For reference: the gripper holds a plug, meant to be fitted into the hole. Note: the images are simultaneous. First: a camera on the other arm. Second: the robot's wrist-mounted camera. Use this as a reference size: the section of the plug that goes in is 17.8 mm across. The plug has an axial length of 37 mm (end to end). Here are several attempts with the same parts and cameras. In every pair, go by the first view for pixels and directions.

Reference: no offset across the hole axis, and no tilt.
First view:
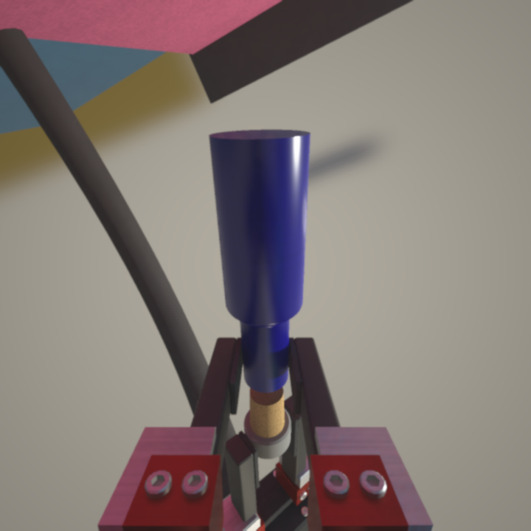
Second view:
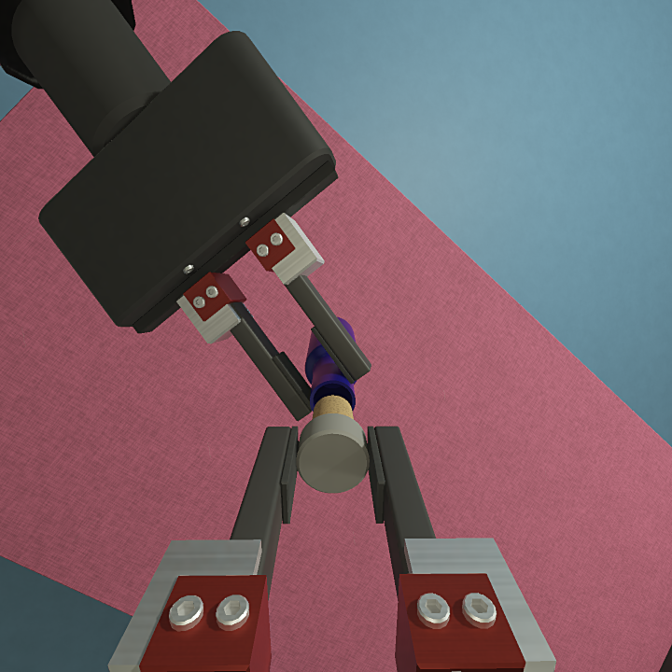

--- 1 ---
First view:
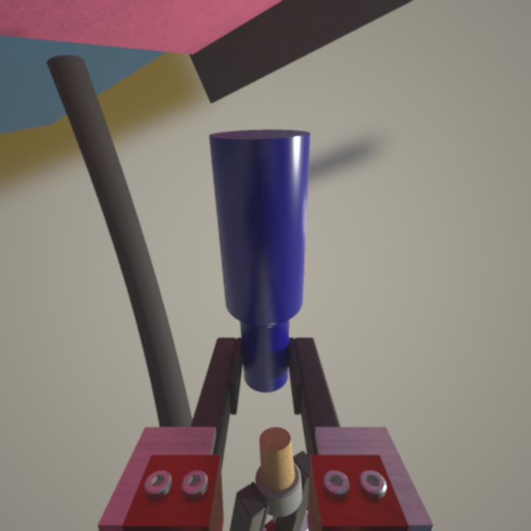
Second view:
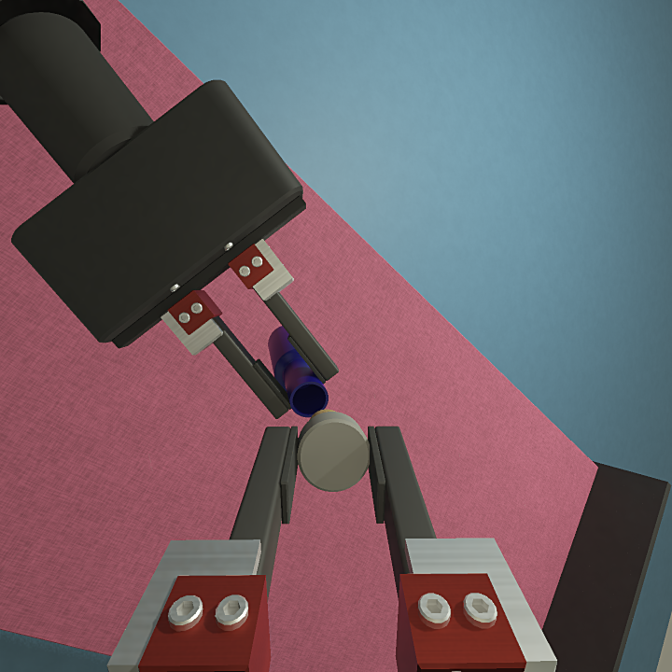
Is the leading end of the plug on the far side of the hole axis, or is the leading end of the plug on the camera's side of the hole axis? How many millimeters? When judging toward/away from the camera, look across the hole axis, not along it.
4 mm to the camera's side
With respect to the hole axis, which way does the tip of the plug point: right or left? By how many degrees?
3° left
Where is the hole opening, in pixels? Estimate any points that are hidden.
[266, 374]
